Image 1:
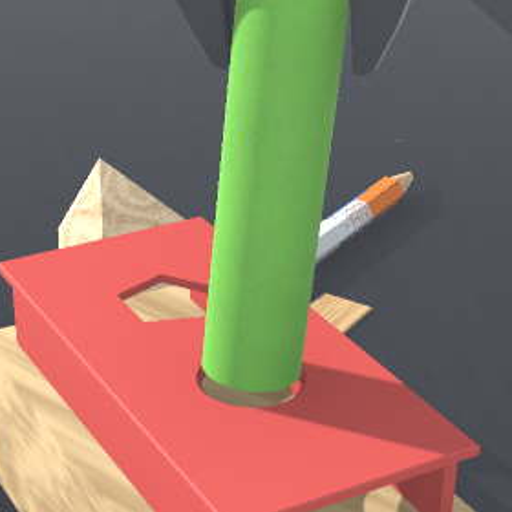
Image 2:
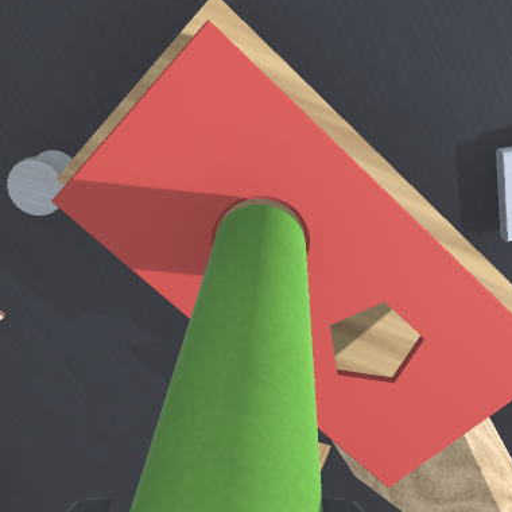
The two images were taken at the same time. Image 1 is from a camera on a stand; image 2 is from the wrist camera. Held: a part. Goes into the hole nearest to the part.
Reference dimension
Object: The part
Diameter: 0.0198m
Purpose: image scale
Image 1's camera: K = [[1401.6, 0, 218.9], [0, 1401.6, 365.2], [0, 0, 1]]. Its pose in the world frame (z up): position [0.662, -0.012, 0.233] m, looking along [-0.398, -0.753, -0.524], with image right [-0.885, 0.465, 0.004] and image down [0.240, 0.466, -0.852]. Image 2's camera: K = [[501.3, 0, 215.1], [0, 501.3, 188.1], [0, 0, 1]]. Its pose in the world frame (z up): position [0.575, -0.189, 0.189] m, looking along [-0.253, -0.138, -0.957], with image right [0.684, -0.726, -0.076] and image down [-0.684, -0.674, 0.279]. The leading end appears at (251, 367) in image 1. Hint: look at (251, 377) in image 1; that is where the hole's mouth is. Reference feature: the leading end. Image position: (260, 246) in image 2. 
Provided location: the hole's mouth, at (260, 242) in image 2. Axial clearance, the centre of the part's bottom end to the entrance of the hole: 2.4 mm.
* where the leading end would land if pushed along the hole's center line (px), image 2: (260, 242)
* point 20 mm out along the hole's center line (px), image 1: (252, 289)
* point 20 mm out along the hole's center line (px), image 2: (260, 283)
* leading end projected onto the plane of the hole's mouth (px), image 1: (251, 377)
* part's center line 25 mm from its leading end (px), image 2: (252, 311)
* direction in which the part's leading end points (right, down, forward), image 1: [-0.09, 0.87, 0.48]
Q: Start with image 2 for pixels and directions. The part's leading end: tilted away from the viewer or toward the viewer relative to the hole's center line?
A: toward
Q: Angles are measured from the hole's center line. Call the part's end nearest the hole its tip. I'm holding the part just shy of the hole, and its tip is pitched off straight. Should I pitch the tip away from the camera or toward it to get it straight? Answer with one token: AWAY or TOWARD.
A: AWAY
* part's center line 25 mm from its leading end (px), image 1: (264, 252)
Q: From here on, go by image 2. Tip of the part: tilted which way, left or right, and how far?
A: 4° to the right
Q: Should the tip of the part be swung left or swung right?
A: It should be swung left.
